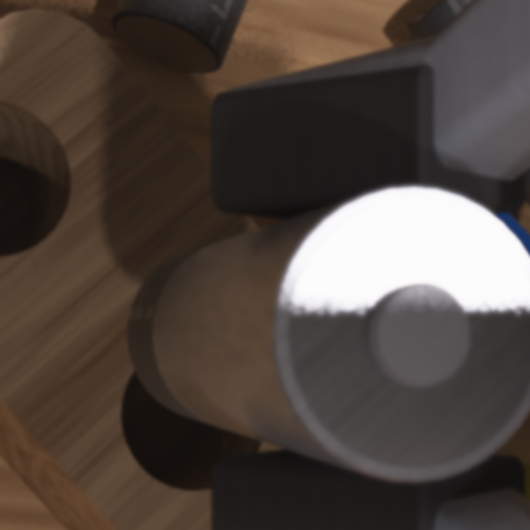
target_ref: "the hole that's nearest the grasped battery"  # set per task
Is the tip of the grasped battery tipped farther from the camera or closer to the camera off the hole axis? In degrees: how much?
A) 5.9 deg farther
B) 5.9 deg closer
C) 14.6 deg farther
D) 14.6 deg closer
A
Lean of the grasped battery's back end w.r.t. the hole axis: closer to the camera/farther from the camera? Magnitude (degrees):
closer, 5.9 deg
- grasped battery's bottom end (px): (212, 334)
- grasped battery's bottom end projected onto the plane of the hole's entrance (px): (154, 349)
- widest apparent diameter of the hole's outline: 153 px
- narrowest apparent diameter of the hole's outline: 145 px
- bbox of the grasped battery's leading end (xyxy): [126, 248, 294, 420]
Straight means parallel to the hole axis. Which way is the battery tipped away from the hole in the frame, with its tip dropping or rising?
rising
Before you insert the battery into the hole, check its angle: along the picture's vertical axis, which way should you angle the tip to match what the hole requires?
Down
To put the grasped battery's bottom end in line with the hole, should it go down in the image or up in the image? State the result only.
down
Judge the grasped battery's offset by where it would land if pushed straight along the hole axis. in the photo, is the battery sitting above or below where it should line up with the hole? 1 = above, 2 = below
1
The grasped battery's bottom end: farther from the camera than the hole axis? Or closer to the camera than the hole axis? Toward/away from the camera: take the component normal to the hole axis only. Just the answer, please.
closer
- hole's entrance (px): (195, 414)
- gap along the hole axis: 27.6 mm
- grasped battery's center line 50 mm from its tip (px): (333, 334)
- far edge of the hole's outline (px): (266, 402)
